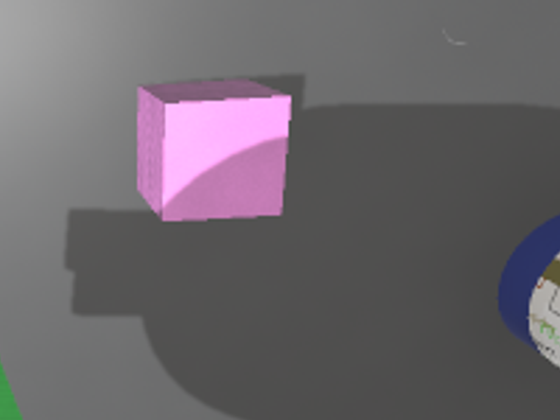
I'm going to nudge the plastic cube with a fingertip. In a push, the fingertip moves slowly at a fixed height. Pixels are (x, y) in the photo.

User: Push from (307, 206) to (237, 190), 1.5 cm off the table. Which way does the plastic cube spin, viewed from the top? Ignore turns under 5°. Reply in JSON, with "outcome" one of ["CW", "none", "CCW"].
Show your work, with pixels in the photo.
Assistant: In the photo, it goes mostly left.
The center of mass is at (206, 147).
The push's line passes below the center of mass.
Pushing left, below the center of mass, turns it clockwise.
Answer: {"outcome": "CW"}
